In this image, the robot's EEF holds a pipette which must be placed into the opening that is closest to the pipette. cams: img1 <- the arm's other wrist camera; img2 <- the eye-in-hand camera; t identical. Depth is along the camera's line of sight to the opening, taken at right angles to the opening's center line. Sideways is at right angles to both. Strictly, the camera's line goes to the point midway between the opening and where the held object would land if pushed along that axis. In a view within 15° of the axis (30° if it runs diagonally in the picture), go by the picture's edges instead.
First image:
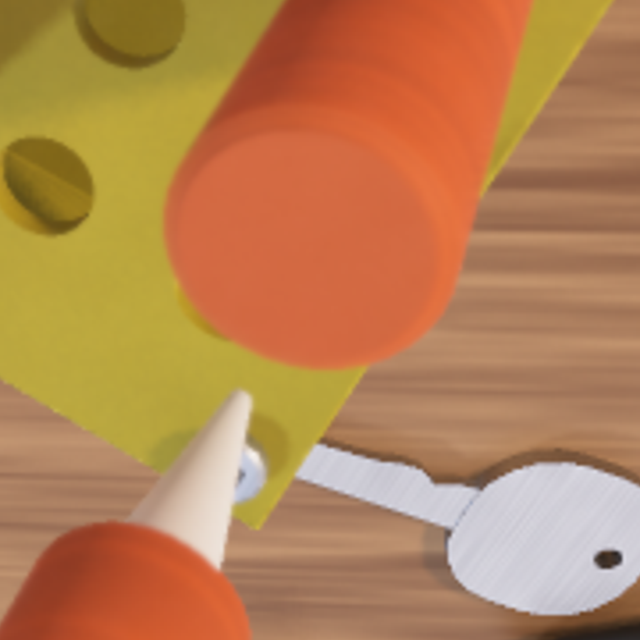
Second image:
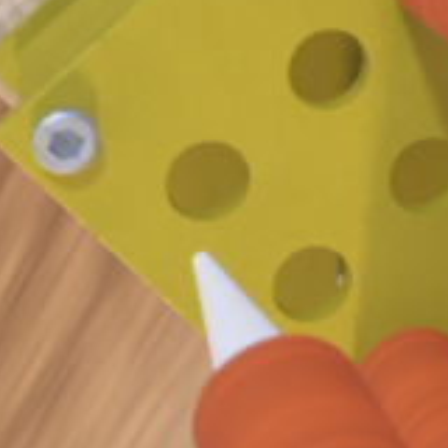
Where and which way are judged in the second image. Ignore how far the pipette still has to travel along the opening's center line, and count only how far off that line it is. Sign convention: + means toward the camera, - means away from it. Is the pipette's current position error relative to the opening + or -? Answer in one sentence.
The error is -.
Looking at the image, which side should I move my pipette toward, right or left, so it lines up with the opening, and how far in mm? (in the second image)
Right, 4.1 mm
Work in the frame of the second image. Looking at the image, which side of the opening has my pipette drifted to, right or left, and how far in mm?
Left, 4.1 mm
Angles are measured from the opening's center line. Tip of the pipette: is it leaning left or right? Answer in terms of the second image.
Left.
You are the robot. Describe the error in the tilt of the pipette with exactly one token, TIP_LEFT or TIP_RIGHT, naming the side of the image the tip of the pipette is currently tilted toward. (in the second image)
TIP_LEFT
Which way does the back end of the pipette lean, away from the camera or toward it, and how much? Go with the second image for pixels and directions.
Away from the camera, 2 degrees.
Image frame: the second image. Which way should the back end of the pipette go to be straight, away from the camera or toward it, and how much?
Toward the camera, 2 degrees.
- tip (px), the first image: [239, 400]
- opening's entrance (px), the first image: [229, 292]
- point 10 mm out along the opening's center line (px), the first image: [201, 347]
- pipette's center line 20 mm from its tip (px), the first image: [178, 531]
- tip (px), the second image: [201, 260]
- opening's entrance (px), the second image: [208, 181]
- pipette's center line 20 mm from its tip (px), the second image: [247, 352]
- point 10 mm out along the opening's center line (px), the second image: [224, 213]
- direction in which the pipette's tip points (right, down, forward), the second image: [-0.35, -0.24, 0.91]
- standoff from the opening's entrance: 14.3 mm
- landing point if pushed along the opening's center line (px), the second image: [180, 210]
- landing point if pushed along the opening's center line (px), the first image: [276, 316]
